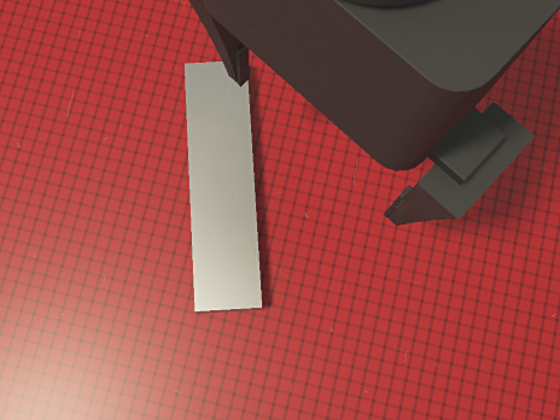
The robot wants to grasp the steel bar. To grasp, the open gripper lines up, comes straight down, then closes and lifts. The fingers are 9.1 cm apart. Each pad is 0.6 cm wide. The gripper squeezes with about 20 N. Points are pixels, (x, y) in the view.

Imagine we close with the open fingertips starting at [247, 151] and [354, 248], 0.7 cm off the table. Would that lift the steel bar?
No.
